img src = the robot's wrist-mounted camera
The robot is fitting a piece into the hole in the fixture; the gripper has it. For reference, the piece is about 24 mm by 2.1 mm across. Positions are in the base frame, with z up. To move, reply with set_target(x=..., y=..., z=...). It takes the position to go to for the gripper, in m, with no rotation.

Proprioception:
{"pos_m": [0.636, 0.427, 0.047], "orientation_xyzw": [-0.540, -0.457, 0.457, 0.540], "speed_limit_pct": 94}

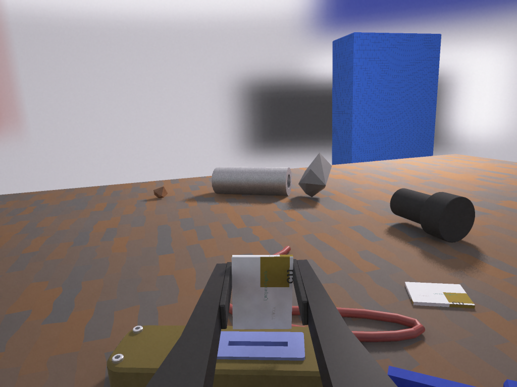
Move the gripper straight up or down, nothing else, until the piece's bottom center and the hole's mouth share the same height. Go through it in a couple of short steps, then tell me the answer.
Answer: Now at [0.636, 0.427, 0.047]
Move by [0.000, 0.000, -0.007]
x: 0.636 + 0.000 = 0.636
y: 0.427 + 0.000 = 0.427
z: 0.047 - 0.007 = 0.040
Final answer: set_target(x=0.636, y=0.427, z=0.040)
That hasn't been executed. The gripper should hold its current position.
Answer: set_target(x=0.636, y=0.427, z=0.047)
